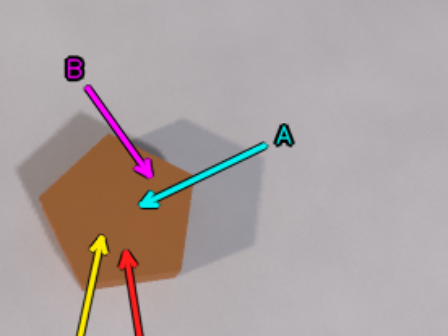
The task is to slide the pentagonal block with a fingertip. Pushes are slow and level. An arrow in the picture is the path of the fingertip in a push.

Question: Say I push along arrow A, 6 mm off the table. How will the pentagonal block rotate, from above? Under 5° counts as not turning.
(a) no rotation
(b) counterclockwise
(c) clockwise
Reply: a
